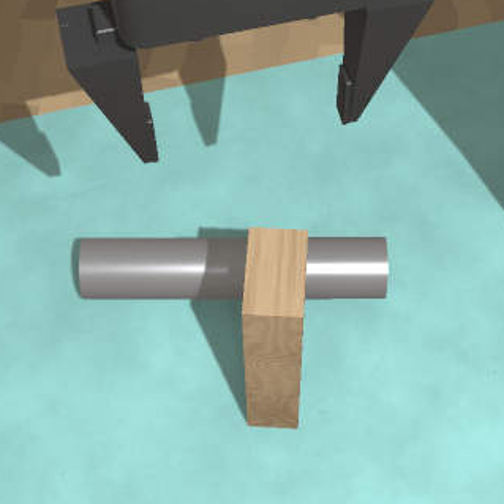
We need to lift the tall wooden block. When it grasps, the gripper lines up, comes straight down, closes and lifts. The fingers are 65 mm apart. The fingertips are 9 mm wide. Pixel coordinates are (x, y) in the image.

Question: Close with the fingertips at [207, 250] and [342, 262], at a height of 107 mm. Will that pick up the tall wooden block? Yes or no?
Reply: Yes
